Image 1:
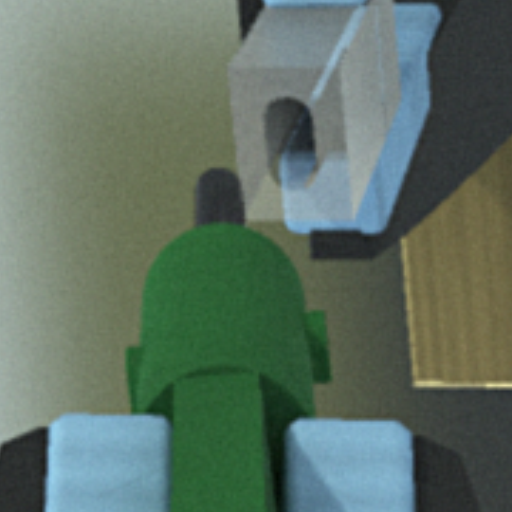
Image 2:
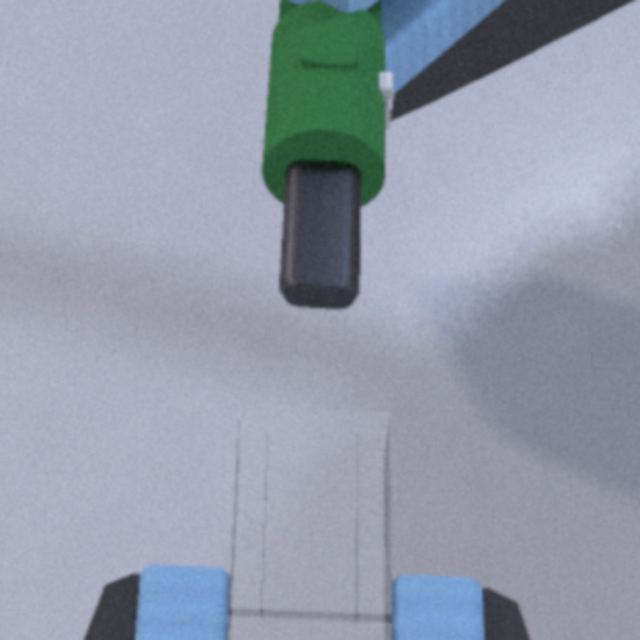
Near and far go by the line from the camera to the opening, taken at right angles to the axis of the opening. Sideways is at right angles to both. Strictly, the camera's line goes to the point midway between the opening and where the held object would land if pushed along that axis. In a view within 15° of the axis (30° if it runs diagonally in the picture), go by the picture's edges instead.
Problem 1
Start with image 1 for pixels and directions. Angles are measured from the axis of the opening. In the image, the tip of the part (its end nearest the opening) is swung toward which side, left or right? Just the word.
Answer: left

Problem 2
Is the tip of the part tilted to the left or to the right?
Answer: The tip is tilted to the left.

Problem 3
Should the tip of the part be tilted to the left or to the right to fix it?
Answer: The tip should be tilted to the right.

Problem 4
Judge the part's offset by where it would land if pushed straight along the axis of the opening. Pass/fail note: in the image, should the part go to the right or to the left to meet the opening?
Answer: To the right

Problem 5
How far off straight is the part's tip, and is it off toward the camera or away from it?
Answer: 5°, away from the camera

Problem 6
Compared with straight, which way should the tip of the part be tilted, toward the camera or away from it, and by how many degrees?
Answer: Toward the camera, 5°

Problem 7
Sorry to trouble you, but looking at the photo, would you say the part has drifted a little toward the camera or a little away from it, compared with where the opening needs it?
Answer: away
